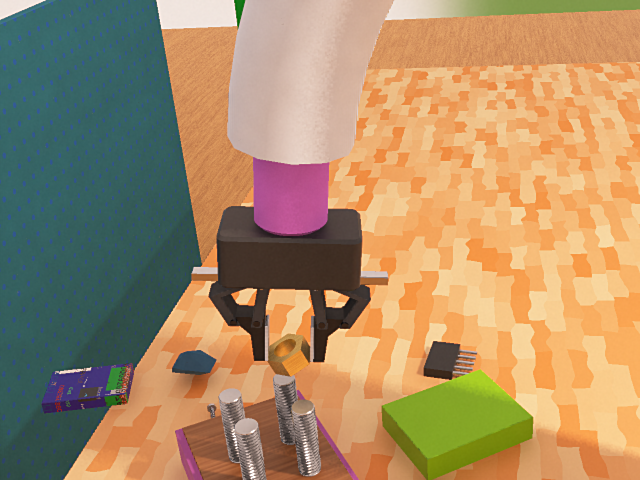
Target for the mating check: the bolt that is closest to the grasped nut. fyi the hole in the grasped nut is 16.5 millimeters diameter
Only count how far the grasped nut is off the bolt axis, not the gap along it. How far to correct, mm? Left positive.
8 mm

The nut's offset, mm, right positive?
8 mm

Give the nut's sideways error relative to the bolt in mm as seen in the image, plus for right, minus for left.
+8 mm

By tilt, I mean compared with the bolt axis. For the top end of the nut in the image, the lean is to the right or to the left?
left

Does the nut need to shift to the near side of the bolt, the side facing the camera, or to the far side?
far

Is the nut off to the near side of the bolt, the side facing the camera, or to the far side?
near
